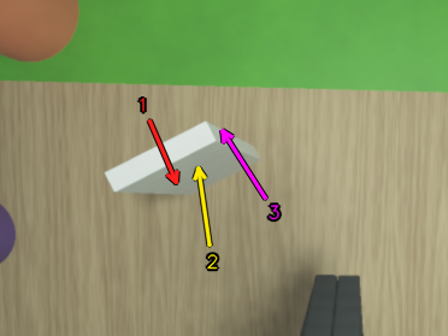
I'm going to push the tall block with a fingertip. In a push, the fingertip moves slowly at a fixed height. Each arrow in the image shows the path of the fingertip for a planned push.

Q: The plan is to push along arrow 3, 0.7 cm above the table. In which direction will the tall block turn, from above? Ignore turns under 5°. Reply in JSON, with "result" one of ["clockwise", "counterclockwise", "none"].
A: {"result": "counterclockwise"}
